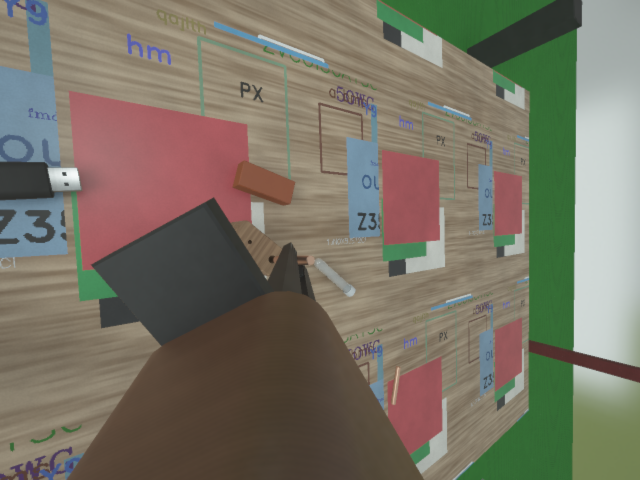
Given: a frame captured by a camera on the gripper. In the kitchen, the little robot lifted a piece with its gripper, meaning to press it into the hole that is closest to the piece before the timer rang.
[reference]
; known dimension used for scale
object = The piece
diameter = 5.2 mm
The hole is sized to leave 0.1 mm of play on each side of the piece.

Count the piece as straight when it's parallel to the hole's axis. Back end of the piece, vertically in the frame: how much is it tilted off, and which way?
3°, up

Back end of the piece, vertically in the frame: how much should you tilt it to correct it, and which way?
3°, down
